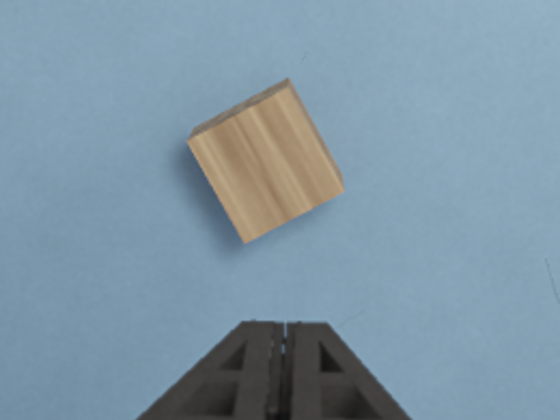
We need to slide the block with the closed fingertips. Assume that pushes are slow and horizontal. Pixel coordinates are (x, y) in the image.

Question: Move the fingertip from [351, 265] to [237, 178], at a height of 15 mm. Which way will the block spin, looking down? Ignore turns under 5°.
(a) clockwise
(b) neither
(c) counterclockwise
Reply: a
